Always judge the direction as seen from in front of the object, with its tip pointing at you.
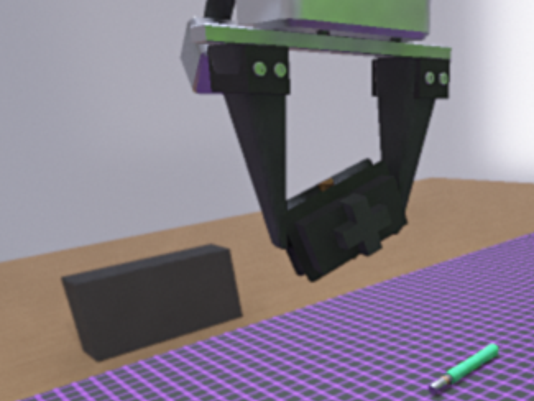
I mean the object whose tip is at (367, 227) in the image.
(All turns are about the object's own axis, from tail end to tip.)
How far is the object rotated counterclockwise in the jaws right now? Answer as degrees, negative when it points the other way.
21.3
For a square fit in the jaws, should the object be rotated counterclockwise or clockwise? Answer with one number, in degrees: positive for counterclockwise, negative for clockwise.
-21.3
